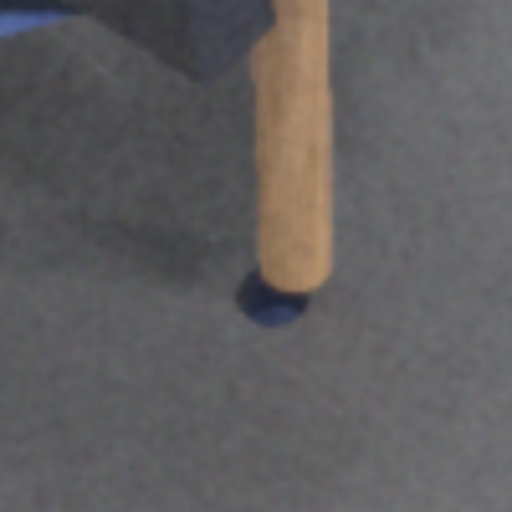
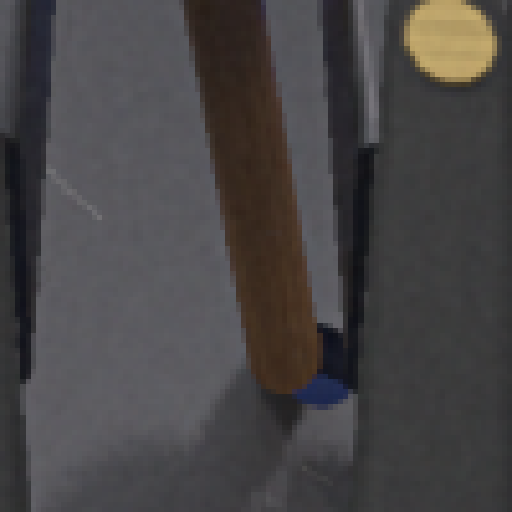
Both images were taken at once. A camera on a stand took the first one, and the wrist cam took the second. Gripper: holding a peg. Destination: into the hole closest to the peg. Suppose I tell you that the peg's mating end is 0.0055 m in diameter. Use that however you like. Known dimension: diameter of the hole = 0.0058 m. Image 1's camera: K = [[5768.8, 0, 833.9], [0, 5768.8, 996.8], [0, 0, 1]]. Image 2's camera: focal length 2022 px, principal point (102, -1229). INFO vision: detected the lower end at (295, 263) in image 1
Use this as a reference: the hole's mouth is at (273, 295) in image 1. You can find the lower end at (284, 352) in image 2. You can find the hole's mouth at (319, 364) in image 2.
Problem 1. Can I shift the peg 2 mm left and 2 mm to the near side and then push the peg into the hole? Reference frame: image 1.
No. Swing the peg's top 4.0° left and 3.3° to the near side, pivoting on its lower end. Then make that move, and push it straight in.
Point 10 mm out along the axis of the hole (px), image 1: (263, 224)
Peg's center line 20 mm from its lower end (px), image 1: (292, 103)
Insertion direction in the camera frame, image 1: [-0.01, 0.43, 0.90]
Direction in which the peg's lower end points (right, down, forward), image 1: [-0.07, 0.49, 0.87]
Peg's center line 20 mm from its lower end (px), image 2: (252, 171)
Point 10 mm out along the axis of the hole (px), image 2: (317, 276)
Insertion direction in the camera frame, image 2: [0.05, 0.93, 0.36]
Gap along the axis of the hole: 1 mm
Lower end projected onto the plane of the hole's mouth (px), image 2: (284, 365)
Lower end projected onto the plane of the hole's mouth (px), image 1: (296, 273)
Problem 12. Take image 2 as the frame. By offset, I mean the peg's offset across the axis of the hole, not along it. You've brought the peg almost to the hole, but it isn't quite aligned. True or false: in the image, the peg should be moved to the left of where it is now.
False
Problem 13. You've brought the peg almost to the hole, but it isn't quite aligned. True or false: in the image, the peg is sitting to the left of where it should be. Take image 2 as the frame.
True
